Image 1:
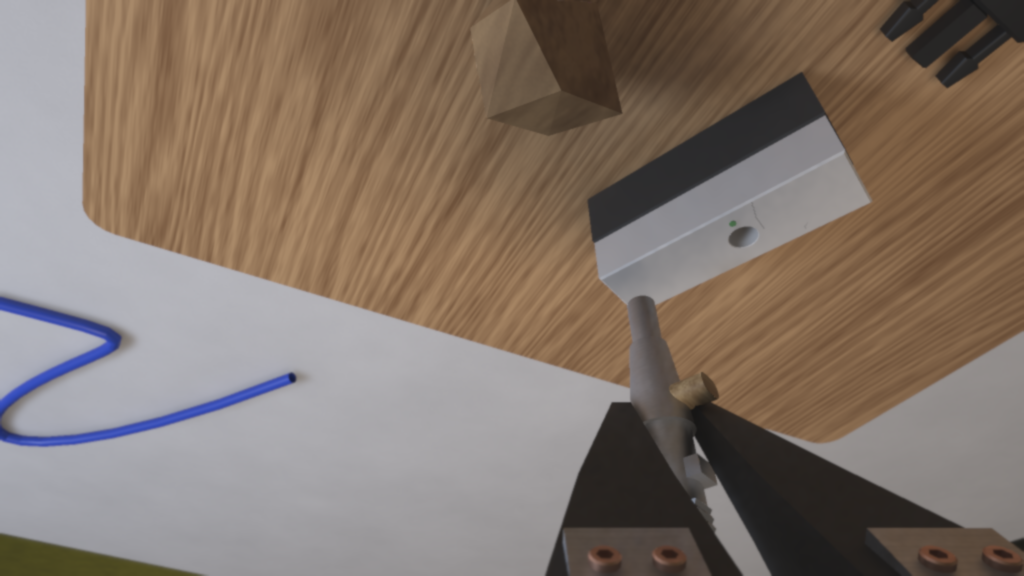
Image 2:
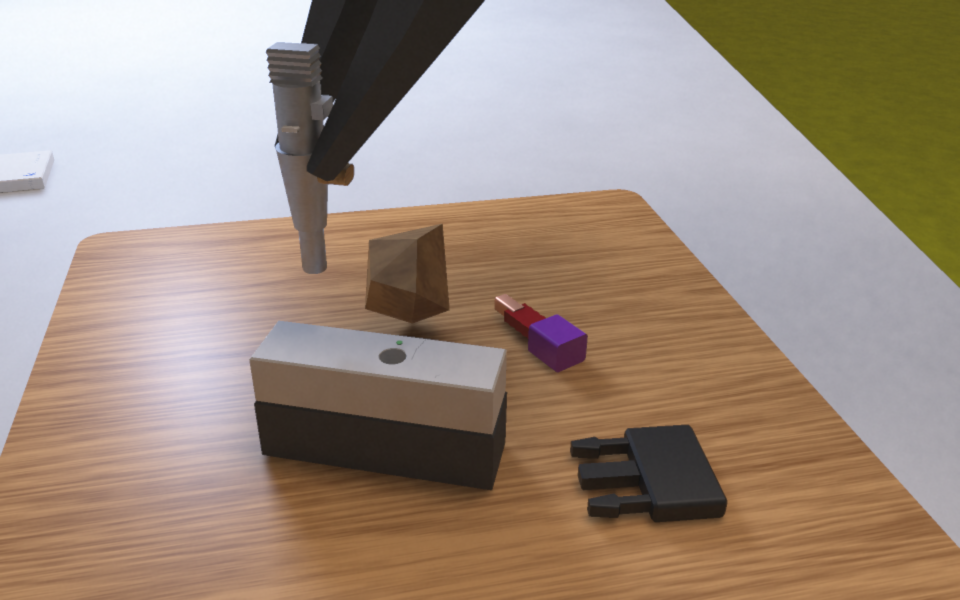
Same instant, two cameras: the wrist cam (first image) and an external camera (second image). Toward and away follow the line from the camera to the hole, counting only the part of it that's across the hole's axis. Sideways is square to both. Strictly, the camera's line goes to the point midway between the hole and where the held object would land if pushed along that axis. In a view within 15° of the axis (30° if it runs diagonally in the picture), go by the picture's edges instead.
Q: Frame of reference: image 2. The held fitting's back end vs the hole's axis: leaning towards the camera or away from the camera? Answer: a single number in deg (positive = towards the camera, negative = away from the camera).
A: 0

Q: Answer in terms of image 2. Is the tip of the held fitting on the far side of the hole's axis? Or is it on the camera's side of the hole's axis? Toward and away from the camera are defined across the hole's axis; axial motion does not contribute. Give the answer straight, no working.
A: far side

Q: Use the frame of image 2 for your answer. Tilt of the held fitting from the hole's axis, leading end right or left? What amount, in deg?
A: 0°
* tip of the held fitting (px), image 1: (640, 304)
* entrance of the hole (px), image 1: (743, 237)
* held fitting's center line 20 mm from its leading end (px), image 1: (651, 362)
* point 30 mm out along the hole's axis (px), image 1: (771, 316)
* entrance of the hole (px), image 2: (392, 356)
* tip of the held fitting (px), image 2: (314, 268)
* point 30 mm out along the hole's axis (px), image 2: (388, 271)
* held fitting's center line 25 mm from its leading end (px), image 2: (307, 195)
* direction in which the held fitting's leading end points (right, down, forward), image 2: [-0.01, 0.85, 0.52]
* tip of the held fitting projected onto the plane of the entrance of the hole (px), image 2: (320, 320)
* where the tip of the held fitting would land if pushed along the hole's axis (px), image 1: (632, 255)

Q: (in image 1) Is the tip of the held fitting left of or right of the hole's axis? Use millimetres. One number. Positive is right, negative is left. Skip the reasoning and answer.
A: -32

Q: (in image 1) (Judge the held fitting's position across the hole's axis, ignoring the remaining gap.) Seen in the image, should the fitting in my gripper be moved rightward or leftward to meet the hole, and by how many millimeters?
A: Rightward, 32 mm
